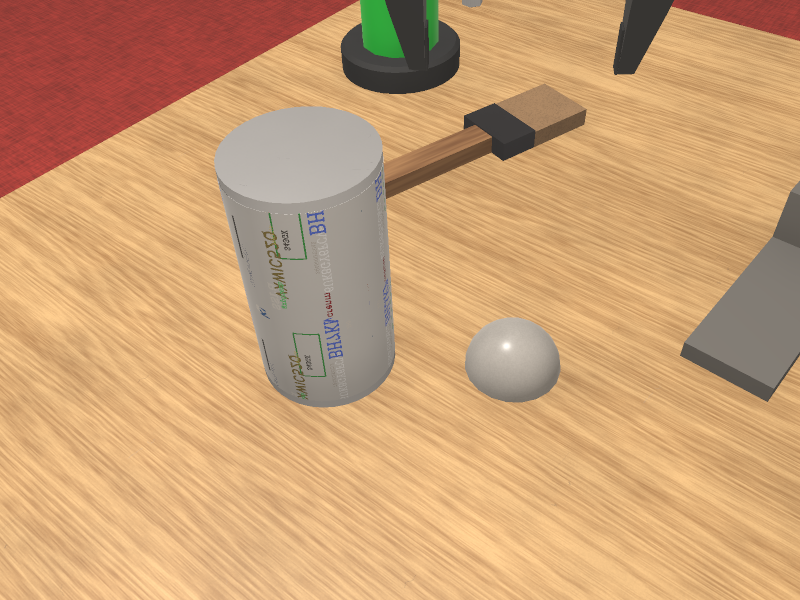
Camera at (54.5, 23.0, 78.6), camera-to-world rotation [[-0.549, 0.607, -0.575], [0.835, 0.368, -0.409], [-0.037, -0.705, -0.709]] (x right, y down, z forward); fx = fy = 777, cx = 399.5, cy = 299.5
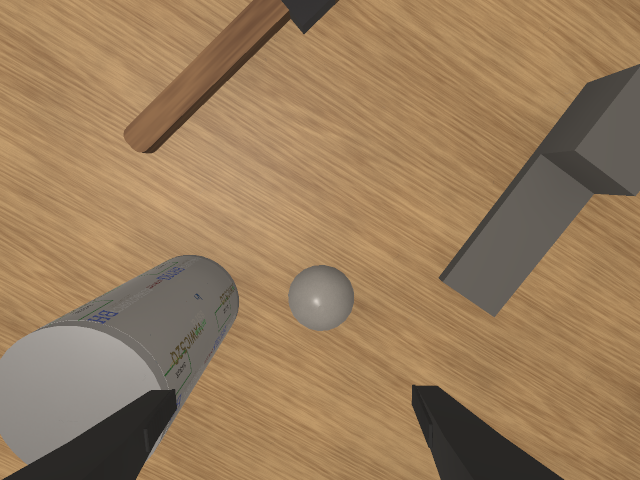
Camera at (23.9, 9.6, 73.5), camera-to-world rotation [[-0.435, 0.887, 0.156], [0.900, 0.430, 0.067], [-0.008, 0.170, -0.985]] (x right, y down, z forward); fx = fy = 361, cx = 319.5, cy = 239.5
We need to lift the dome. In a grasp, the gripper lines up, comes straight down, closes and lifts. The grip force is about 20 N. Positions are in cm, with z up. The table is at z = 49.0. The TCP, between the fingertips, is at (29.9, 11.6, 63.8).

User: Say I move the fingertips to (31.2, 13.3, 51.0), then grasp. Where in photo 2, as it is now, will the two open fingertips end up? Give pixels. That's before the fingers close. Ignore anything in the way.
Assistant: (271, 306) and (377, 304)

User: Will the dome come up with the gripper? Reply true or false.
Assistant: false
